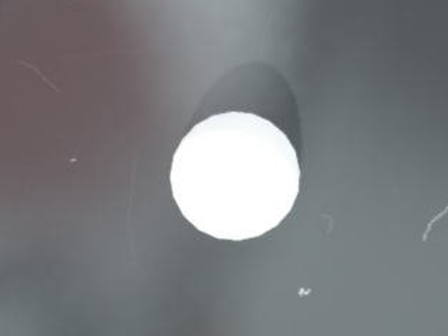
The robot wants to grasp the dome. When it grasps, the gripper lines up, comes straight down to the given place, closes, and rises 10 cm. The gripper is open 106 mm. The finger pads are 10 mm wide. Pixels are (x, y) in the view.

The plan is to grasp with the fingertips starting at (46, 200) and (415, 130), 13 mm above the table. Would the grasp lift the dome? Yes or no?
No
